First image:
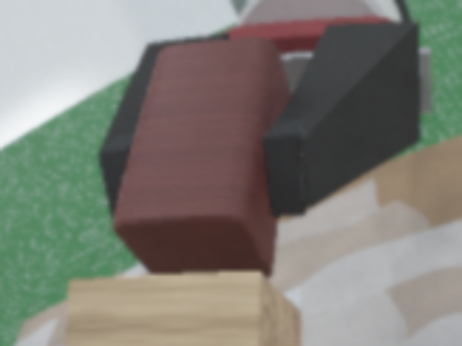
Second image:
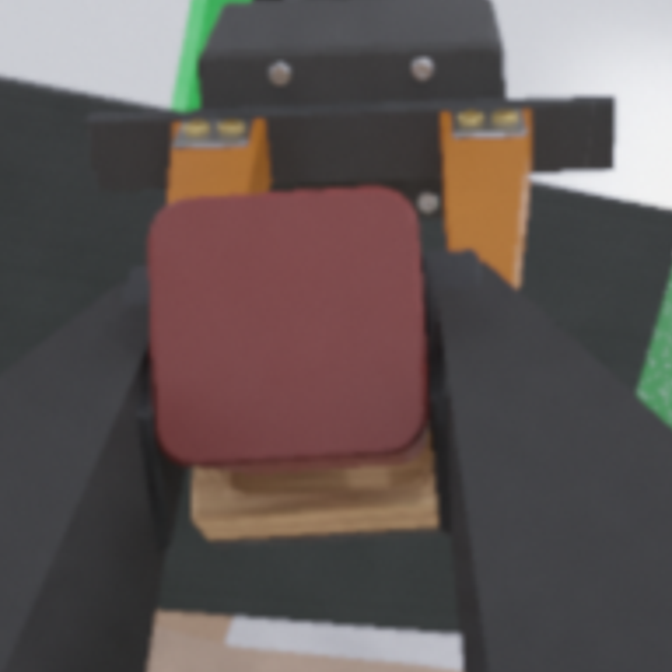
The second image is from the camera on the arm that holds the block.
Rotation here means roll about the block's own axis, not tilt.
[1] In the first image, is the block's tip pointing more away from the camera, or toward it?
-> Toward

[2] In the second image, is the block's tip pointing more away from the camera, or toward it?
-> Away
